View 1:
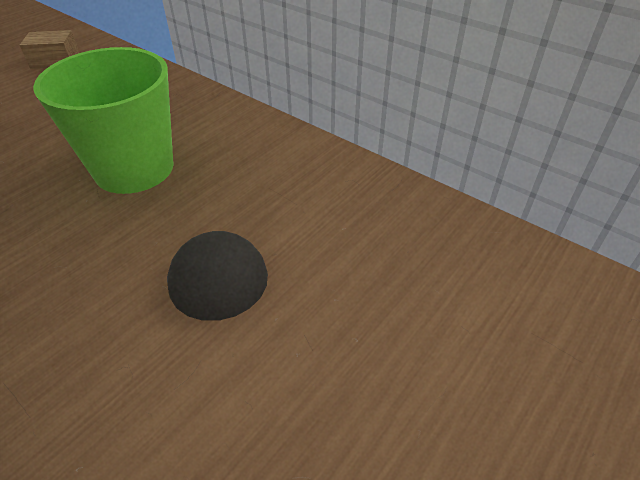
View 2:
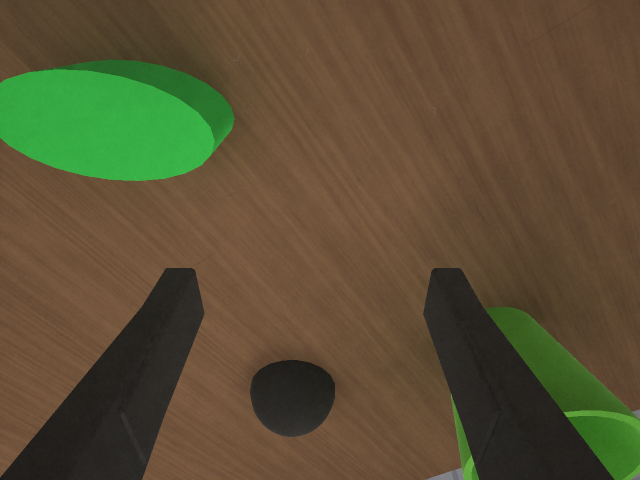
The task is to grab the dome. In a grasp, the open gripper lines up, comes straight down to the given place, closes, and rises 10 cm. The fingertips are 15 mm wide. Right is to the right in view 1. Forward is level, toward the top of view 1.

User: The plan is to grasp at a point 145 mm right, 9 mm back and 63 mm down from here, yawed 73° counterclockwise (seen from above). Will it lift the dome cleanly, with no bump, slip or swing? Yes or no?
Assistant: No
